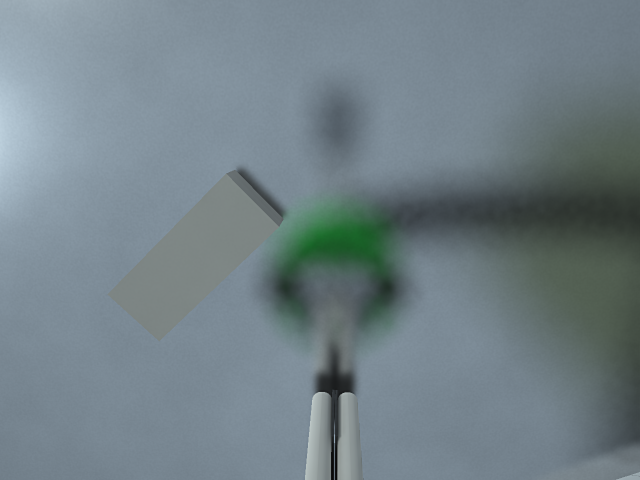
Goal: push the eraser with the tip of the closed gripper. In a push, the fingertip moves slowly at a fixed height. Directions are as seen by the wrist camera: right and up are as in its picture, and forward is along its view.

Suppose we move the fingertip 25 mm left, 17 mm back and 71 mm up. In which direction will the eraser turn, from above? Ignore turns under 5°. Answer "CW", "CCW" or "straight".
CCW
